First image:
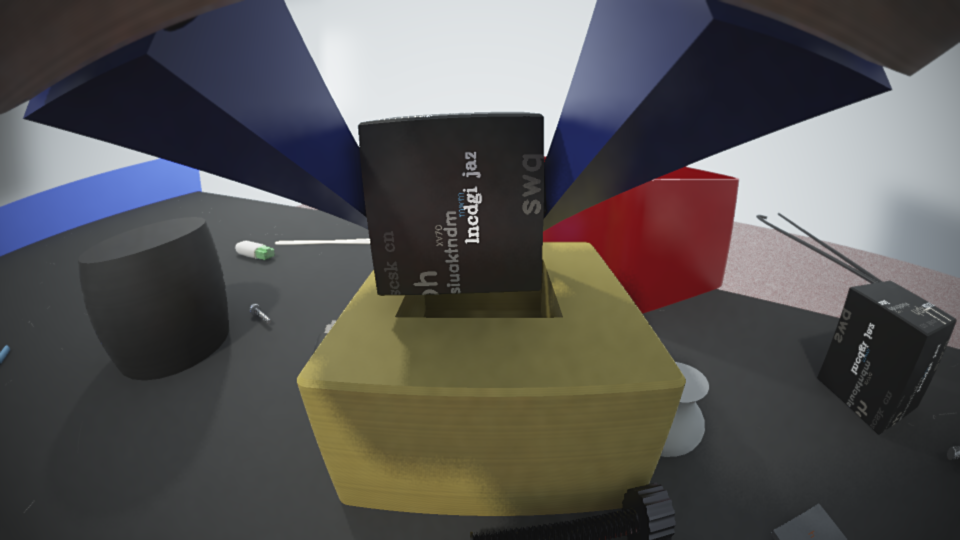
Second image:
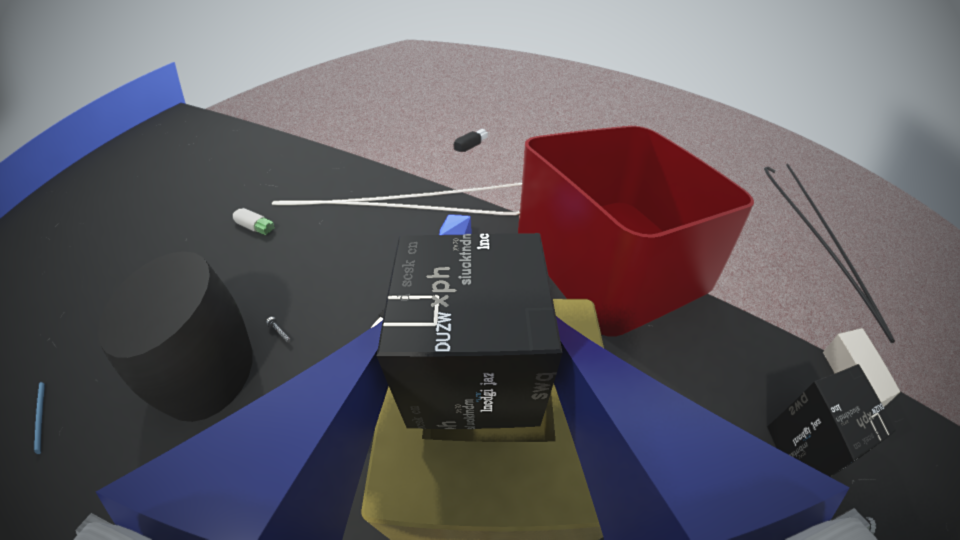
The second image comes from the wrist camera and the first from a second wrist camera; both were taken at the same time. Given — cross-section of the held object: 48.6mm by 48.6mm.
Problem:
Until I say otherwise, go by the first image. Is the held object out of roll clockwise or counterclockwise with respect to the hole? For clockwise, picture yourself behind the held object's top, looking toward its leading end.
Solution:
Counterclockwise
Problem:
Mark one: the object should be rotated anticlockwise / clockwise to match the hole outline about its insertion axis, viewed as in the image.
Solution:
clockwise
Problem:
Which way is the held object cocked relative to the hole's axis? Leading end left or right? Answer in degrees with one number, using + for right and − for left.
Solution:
1.0
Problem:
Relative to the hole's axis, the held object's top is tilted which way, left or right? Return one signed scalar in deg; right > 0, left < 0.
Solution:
-1.0
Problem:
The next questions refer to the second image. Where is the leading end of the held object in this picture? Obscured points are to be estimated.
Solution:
(472, 373)
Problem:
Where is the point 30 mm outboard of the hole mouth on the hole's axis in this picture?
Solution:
(491, 341)
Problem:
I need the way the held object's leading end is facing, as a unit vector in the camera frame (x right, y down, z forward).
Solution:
[0.01, 0.71, 0.70]
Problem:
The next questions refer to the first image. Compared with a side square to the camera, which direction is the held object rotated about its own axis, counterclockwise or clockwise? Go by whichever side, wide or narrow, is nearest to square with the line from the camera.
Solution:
Clockwise
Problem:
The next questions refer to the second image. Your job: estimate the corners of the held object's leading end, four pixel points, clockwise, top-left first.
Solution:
(418, 326), (527, 324), (537, 425), (409, 427)
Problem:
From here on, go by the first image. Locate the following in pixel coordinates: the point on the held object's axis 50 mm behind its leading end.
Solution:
(454, 116)
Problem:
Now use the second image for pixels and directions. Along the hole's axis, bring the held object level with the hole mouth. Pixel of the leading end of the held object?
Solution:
(473, 382)
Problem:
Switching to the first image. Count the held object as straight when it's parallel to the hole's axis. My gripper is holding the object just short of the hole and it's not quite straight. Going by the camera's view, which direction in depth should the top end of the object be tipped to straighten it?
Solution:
Away from the camera
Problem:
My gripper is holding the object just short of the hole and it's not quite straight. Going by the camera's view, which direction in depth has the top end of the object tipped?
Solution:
Toward the camera
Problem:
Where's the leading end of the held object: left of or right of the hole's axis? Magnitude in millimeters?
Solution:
Left, 7 mm
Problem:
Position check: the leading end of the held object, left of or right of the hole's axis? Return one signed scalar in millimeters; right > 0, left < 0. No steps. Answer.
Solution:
-7
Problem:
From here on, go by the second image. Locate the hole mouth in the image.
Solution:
(489, 385)
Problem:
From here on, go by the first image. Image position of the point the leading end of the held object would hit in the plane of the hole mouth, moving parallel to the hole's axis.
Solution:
(461, 282)
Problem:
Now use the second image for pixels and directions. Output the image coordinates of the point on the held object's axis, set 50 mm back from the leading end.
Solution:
(469, 287)
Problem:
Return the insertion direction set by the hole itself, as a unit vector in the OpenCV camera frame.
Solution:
[-0.01, 0.74, 0.68]
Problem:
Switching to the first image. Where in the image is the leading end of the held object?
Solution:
(461, 263)
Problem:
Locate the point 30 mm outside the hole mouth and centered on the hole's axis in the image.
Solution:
(479, 200)
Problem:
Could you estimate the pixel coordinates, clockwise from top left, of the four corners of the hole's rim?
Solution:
(421, 260), (543, 259), (563, 317), (394, 317)
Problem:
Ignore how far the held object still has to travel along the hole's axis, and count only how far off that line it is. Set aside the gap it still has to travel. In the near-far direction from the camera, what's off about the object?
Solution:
It's too far from the camera.
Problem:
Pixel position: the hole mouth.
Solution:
(480, 284)
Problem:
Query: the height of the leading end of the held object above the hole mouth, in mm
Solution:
8 mm
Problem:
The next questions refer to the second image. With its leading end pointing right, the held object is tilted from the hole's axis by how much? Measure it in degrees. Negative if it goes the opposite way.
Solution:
0.9
